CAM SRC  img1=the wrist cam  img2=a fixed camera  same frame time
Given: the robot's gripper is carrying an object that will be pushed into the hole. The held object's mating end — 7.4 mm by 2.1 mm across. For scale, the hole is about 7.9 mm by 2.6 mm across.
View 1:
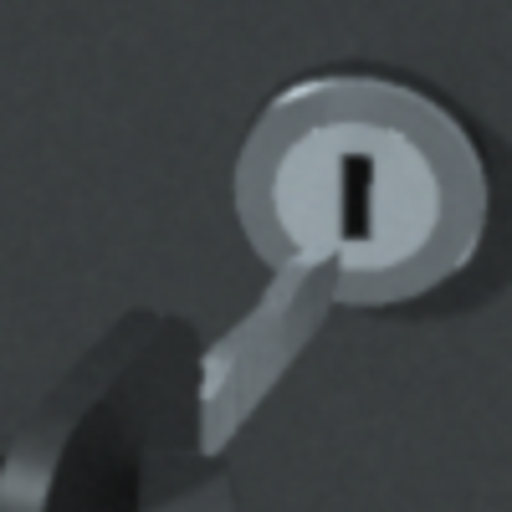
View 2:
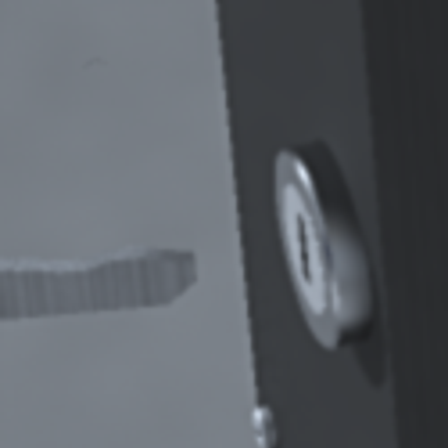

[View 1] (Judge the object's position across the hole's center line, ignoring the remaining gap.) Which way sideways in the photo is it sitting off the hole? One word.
left
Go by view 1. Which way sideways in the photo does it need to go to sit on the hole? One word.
right
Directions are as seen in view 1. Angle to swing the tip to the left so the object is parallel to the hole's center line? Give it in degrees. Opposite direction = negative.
14
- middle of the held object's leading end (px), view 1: [327, 257]
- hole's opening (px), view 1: [356, 197]
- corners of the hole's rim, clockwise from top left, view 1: [341, 152], [373, 155], [370, 241], [339, 239]
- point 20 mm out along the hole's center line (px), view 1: [321, 322]
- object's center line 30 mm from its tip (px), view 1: [161, 455]
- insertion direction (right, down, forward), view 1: [0.18, -0.50, 0.85]
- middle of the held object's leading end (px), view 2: [195, 266]
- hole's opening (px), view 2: [304, 249]
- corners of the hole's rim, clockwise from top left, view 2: [297, 210], [305, 223], [311, 288], [303, 275]
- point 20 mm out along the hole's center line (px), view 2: [110, 294]
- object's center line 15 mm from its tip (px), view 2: [43, 279]
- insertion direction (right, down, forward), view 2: [0.90, -0.22, 0.37]
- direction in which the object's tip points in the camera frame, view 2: [0.98, -0.09, 0.18]
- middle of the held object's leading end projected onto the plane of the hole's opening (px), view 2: [301, 241]
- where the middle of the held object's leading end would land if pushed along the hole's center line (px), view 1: [346, 191]
